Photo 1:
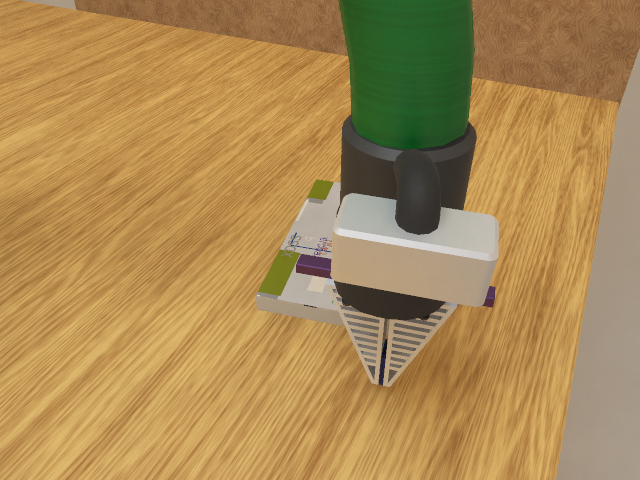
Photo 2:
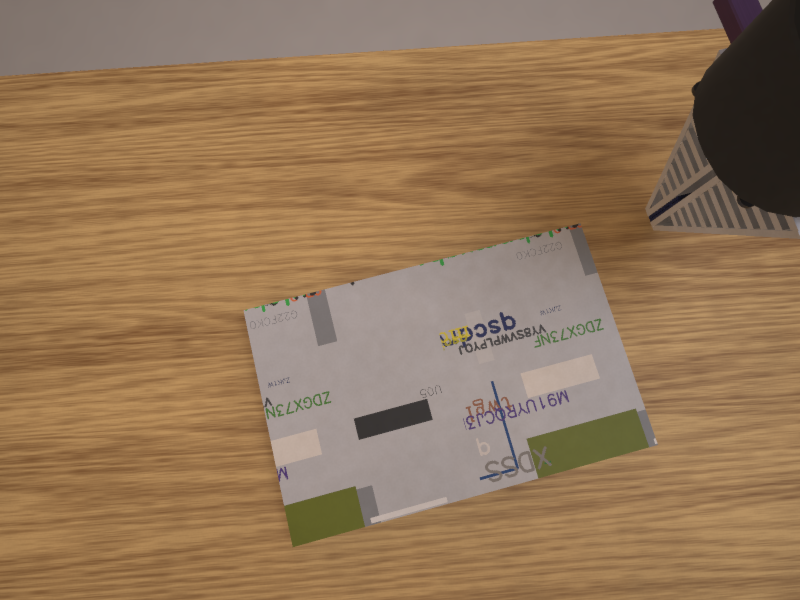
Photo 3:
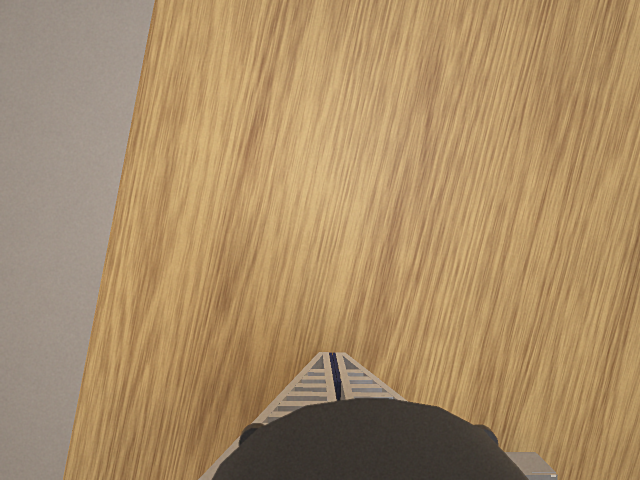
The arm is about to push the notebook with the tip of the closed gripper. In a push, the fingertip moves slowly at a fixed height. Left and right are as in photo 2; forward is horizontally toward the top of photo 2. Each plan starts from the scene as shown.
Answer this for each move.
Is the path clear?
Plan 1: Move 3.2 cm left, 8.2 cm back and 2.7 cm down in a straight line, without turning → No
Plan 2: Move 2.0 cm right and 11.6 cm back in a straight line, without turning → Yes
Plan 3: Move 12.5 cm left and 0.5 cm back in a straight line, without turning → No
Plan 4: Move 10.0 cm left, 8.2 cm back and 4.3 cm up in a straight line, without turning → Yes
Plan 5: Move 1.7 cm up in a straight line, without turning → Yes
